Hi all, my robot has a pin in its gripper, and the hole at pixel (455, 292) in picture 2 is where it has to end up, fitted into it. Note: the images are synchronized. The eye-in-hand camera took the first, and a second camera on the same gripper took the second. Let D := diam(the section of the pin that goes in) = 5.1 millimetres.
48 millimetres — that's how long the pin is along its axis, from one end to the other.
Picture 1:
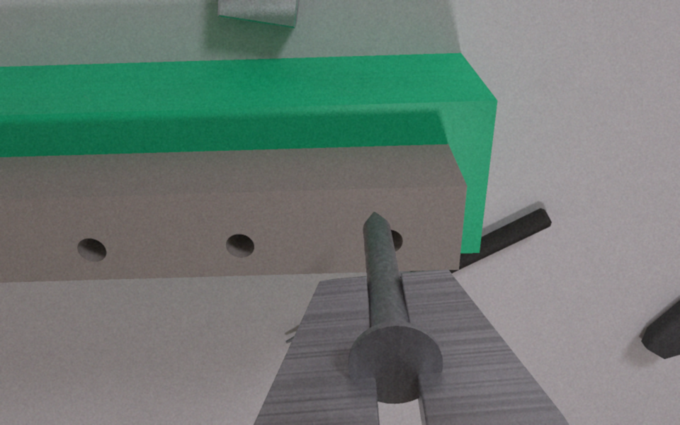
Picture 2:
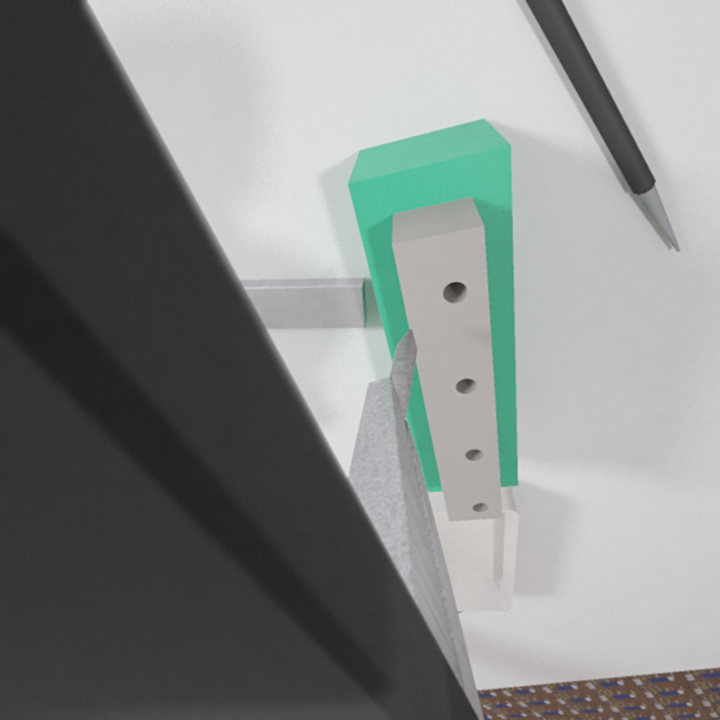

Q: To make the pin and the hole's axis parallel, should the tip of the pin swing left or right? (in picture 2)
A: left
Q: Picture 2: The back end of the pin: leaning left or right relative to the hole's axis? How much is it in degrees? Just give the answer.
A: left, 8 degrees
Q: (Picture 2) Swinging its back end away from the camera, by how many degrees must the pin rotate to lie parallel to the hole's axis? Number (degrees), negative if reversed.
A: -1
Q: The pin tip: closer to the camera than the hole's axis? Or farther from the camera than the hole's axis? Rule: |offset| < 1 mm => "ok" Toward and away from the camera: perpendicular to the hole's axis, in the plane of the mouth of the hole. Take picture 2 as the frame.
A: farther
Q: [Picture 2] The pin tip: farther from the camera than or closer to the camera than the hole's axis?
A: farther
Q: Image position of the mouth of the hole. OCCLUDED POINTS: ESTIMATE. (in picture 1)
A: x=388, y=241
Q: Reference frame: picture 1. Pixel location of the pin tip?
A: x=374, y=213
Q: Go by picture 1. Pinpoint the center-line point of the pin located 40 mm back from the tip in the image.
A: x=390, y=327
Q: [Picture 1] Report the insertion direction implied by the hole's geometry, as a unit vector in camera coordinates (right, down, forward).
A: [-0.01, -0.51, 0.86]
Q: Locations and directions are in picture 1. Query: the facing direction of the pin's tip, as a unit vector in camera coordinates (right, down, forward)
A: [0.00, -0.38, 0.93]
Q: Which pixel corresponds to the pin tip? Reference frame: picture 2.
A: x=410, y=330
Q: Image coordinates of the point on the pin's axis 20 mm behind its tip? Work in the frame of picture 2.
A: x=399, y=383
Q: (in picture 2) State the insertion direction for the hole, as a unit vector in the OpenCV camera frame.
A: [0.08, -0.62, 0.78]
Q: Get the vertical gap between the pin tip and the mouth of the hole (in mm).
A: 9 mm
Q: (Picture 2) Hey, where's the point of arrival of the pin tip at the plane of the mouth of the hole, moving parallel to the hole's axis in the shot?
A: x=410, y=312
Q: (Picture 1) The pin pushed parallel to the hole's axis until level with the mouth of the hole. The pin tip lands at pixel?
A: x=371, y=193
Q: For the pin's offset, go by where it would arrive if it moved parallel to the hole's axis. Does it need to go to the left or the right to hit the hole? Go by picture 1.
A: right
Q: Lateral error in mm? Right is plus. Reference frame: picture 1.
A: -2 mm
